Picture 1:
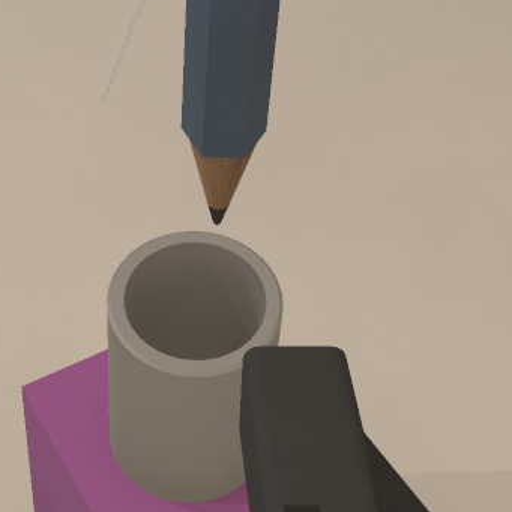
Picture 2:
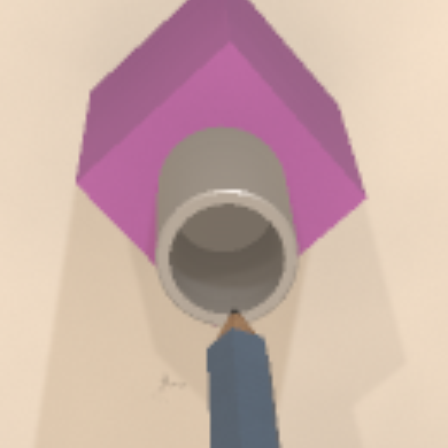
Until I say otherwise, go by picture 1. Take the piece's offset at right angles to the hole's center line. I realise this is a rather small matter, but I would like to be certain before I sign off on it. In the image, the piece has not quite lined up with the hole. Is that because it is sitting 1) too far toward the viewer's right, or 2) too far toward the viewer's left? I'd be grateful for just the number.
1
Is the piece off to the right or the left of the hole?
It's off to the right.
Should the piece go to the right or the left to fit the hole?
It should go to the left.
